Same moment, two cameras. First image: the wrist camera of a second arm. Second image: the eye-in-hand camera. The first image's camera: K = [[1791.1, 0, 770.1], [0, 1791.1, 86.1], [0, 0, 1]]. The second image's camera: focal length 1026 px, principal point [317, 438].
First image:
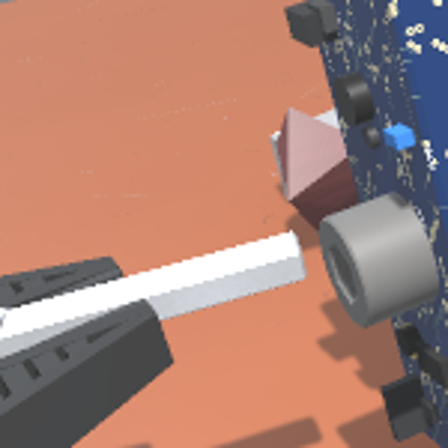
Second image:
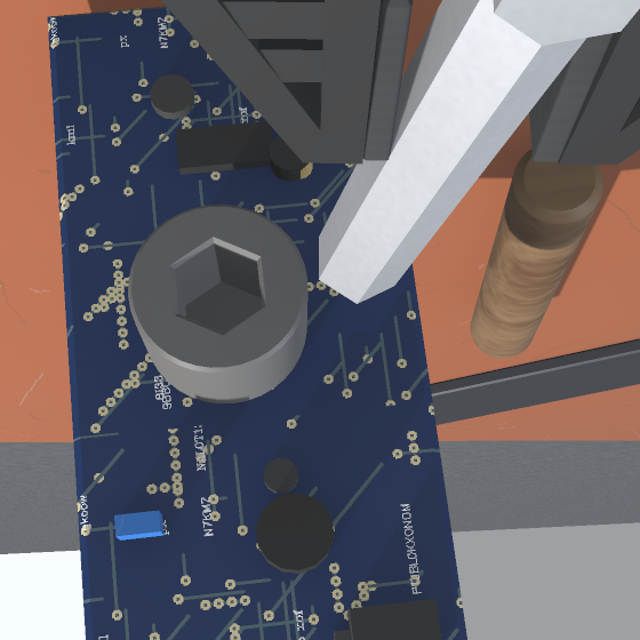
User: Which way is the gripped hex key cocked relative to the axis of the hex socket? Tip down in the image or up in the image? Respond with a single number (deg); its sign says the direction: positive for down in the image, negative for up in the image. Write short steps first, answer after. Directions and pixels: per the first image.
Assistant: Tip at [301, 255]
30 mm back along its center line: [100, 311]
If it were straight, that would be at [108, 328]
The difference has a component of 19.5 px up in the image
At about 6.75 px/mm, that's 19.5 / 6.75 = 2.9 mm
Its back end leans asin(2.9 / 30) = 6° that way, so its tip points down in the image
So: +6
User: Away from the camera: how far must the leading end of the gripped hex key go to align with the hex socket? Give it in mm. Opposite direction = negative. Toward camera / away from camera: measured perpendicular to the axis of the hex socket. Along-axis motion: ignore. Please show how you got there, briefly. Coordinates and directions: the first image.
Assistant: The first image: tip at [301, 255], hex socket at [342, 273]
The second image: tip at [355, 263], hex socket at [217, 285]
Let g be the gap along the axis, d the offset away from the first image's camera, and s the offset downward in the first image
s ≈ -5.0 mm
In the first image it looks 4.8 mm out along the axis: 0.97 g + 0.25 d = 4.8
In the second image it looks 13.4 mm across the axis (right is positive): 0.96 d - 0.29 s = 13.4
Solving: g = 1.7 mm, d = 12.4 mm
So: -12.4
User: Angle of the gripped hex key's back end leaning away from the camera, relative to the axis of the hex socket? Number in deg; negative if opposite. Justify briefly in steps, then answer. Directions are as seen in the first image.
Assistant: If it were straight, the gripped hex key would be seen about 77° from end-on
It's seen about 87° from end-on
Its back end leans 87 - 77 = 10° away from the camera, so its tip points toward the camera
So: +10
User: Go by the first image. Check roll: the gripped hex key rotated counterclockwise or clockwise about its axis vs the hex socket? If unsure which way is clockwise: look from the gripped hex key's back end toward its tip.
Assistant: Clockwise
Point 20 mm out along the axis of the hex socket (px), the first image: [213, 324]
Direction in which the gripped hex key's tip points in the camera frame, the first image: [0.91, -0.25, 0.33]
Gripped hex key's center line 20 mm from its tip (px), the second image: [419, 164]
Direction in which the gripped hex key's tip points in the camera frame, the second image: [-0.22, 0.23, 0.95]
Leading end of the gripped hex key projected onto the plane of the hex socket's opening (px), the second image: [354, 271]
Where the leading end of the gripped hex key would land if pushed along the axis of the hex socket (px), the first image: [311, 251]
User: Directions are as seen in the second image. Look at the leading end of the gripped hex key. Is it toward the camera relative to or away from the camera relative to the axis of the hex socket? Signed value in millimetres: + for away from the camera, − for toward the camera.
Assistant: +1.2
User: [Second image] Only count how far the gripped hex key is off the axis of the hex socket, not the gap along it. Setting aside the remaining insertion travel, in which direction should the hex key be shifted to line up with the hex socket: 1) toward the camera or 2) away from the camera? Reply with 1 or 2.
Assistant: 1
